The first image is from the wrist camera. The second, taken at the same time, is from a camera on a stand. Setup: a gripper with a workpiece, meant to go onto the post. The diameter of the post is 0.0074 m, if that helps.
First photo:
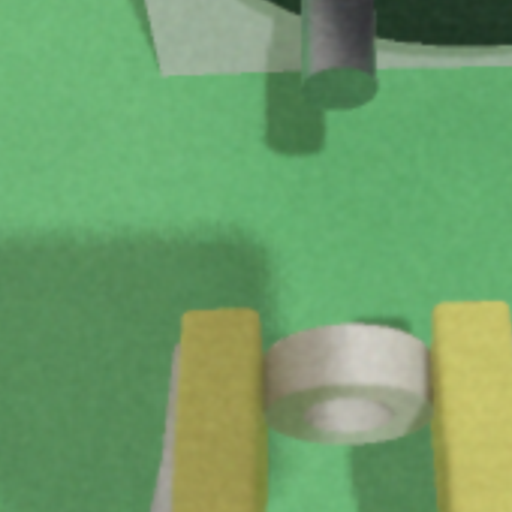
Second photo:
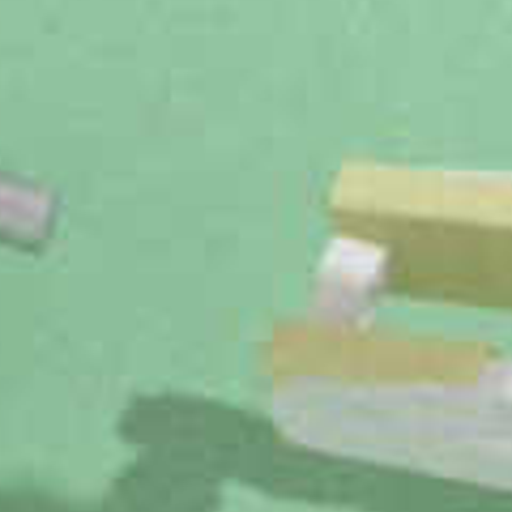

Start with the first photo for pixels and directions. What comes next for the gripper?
It's lined up and straight, so guide it straight on.
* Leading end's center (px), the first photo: (347, 357)
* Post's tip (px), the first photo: (339, 89)
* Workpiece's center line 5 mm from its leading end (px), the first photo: (349, 411)
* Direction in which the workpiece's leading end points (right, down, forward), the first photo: [-0.04, -0.91, 0.41]
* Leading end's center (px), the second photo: (314, 303)
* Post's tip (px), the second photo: (50, 222)
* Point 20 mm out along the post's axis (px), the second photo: (236, 279)
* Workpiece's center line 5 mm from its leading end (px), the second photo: (362, 318)
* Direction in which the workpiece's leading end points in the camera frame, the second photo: [-0.93, -0.29, 0.21]
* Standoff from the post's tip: 28.2 mm
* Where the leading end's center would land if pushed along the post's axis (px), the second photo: (50, 222)
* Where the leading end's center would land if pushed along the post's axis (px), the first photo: (339, 89)

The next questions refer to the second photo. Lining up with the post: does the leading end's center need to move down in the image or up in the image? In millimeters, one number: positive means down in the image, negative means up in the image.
0.0
